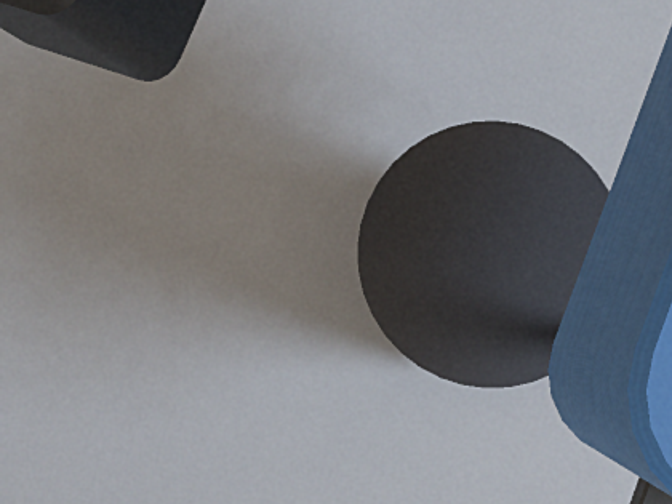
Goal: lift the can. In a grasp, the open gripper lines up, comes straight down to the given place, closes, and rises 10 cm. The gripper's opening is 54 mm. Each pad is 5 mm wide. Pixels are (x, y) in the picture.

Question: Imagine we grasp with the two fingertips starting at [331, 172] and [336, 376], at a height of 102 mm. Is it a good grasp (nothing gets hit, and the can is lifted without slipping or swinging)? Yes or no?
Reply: No
